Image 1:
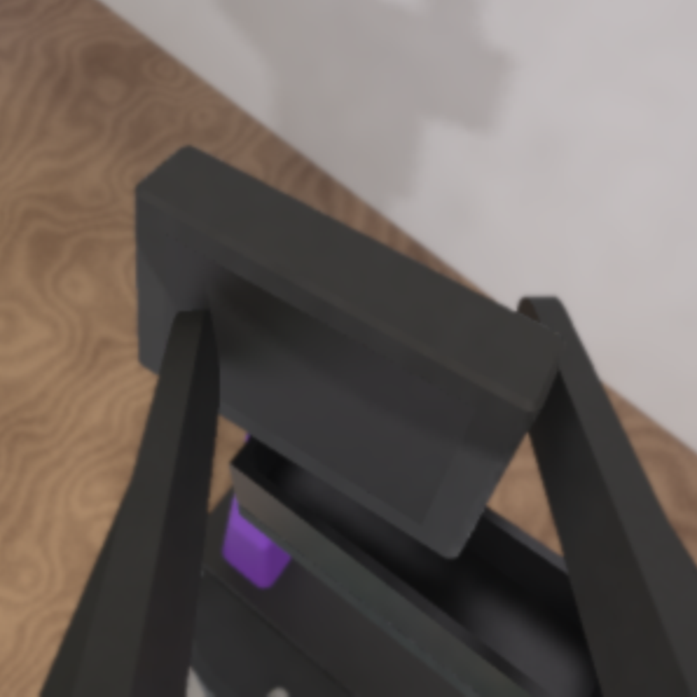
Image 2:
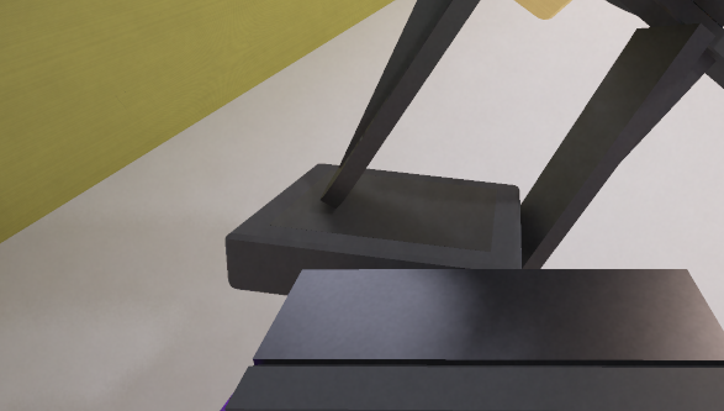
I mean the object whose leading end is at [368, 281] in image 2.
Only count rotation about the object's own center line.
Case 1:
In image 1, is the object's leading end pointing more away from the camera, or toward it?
away
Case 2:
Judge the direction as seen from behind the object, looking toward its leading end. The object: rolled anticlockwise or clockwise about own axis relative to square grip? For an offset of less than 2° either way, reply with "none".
clockwise
